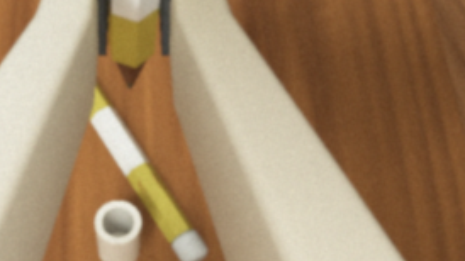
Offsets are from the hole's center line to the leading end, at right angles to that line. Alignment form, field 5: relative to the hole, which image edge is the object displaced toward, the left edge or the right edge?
Right edge
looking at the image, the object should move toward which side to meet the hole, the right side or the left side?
the left side
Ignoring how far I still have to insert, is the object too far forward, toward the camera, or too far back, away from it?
It's too far back.
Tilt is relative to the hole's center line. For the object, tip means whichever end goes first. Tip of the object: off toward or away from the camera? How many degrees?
Away, 2°
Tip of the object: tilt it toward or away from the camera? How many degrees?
Toward, 2°
